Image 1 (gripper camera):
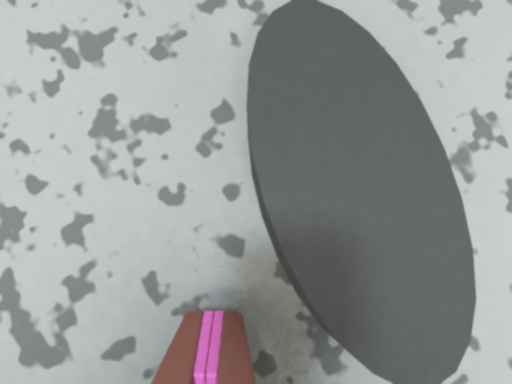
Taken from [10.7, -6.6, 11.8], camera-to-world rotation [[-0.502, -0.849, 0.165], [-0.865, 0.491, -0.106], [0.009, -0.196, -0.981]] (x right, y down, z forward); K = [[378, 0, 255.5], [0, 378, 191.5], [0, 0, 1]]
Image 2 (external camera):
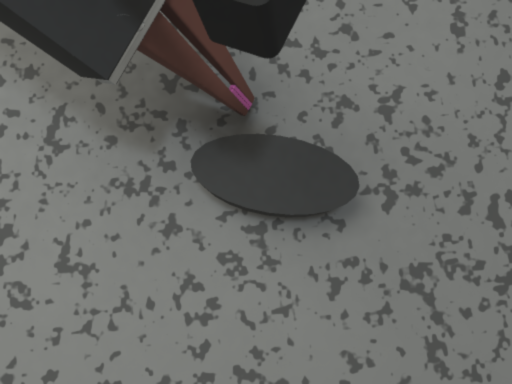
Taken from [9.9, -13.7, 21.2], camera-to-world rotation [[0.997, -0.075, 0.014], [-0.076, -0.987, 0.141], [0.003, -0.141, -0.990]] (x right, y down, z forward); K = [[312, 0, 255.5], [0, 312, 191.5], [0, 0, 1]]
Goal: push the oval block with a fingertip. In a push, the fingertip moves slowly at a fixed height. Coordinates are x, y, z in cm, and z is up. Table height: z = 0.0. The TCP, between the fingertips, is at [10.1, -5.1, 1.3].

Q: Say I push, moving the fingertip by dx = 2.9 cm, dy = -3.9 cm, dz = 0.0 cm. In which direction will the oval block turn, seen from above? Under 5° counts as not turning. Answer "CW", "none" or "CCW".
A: CW

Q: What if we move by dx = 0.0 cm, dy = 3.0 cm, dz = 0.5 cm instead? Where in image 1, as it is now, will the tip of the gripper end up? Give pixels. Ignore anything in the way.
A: [105, 382]

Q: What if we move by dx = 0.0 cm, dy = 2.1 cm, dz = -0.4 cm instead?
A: [148, 354]
